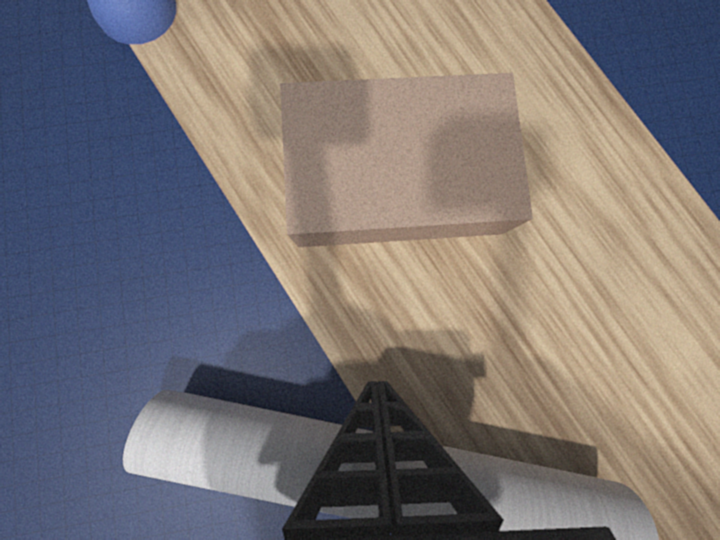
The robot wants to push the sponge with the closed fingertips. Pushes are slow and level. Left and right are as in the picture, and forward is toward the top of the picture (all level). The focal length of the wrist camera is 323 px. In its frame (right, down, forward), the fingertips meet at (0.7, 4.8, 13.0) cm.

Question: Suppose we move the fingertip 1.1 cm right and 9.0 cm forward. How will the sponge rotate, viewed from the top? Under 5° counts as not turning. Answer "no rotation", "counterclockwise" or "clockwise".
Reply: no rotation

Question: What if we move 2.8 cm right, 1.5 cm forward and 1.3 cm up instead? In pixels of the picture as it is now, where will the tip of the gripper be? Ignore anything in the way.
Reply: (455, 355)
